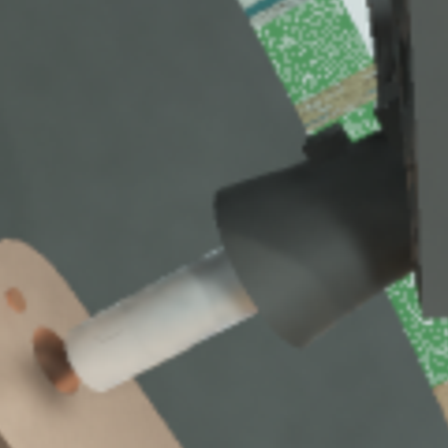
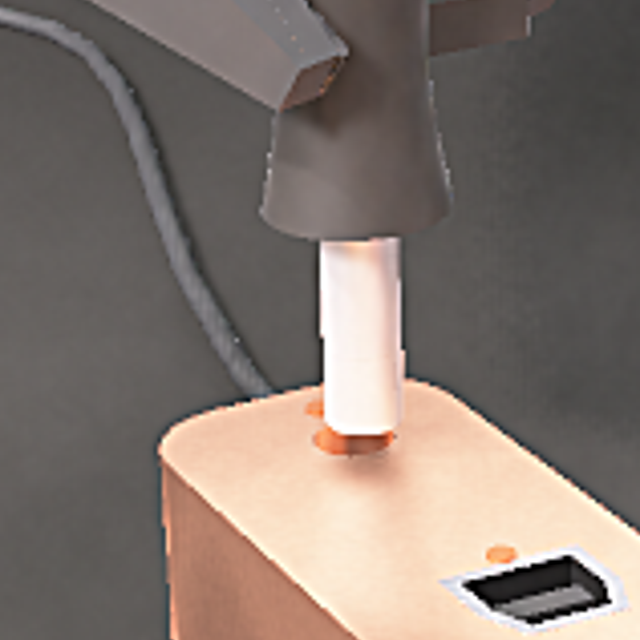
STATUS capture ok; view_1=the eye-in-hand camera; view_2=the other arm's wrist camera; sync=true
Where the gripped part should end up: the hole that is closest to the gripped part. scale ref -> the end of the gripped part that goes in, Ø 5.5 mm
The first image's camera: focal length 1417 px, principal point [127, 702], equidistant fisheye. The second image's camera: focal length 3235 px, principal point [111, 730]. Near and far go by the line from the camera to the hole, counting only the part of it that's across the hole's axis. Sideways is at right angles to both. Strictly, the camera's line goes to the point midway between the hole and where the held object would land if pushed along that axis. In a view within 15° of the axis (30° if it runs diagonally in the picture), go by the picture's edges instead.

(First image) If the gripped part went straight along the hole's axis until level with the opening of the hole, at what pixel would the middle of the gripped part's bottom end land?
[67, 371]
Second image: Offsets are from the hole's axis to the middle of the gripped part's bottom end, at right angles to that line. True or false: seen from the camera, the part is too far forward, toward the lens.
True
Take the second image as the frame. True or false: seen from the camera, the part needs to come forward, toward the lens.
False
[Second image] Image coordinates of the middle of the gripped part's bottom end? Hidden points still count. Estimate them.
[365, 420]
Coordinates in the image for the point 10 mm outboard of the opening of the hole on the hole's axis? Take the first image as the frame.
[162, 302]
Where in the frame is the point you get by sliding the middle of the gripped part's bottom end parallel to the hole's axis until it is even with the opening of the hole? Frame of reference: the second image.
[366, 443]
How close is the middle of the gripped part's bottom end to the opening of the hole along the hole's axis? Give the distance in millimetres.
1.9 mm
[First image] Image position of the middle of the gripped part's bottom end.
[86, 360]
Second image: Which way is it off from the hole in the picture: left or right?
Right
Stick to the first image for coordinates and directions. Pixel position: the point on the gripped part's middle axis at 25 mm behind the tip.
[368, 214]
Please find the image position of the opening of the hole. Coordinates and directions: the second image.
[353, 438]
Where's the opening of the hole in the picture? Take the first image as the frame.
[56, 360]
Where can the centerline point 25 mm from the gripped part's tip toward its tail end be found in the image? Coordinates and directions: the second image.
[353, 85]
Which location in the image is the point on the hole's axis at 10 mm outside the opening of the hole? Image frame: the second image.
[348, 310]
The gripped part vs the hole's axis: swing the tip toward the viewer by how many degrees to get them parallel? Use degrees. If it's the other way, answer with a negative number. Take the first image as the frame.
0.0
